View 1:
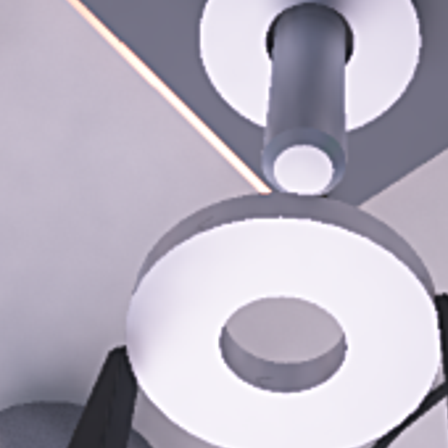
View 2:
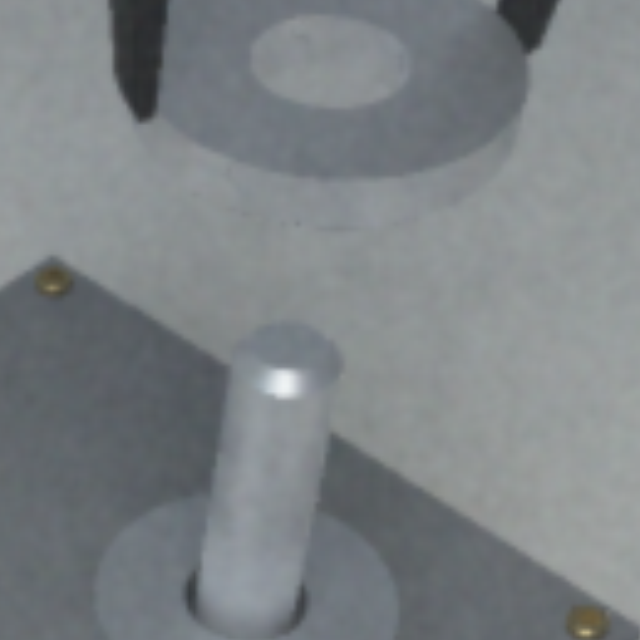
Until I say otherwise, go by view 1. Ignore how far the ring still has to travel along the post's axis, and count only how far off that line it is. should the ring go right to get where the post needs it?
yes

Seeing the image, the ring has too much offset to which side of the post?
The left

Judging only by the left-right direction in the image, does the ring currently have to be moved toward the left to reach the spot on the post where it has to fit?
No

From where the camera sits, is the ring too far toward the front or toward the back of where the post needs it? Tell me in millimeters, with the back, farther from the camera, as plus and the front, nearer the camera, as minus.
+1.6 mm

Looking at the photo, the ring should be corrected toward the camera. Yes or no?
Yes
